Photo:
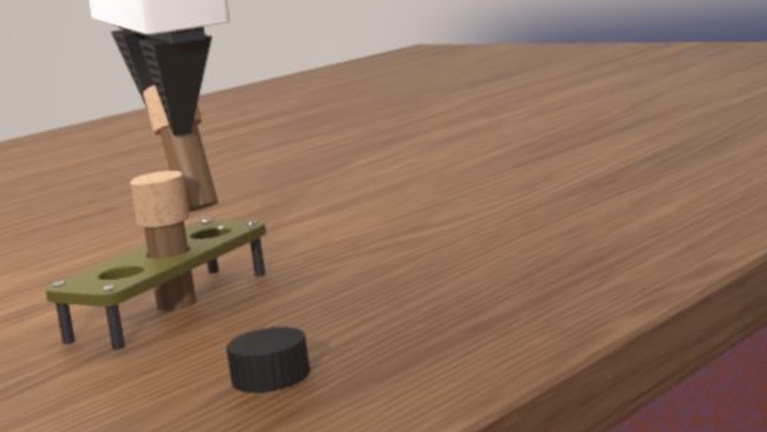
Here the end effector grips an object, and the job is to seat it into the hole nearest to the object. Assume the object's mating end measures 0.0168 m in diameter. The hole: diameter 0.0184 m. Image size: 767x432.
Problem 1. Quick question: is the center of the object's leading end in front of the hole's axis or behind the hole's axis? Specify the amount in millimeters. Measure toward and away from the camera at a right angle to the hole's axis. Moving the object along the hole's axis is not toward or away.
Unclear from this view: somewhere between 11.0 mm in front and 1.0 mm behind. I'd look again from closer, or from another side.
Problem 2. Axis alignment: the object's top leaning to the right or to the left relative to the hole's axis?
Left
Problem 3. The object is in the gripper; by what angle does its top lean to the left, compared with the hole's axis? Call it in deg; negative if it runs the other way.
+6.2
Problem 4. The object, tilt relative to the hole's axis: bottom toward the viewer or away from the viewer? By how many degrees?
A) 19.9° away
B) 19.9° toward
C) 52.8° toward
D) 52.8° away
B
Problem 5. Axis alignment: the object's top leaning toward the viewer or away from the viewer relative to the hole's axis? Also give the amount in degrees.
Away, 19.9°
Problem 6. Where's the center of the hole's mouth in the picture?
[211, 232]
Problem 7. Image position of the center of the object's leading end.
[199, 207]
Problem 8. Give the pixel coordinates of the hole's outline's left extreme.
[190, 236]
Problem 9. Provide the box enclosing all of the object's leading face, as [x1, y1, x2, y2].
[181, 201, 218, 212]
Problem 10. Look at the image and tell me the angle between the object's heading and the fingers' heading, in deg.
23.0°
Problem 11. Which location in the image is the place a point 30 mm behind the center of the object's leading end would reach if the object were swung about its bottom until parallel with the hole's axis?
[189, 141]
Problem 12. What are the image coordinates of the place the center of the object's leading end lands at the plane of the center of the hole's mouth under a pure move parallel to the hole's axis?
[203, 234]
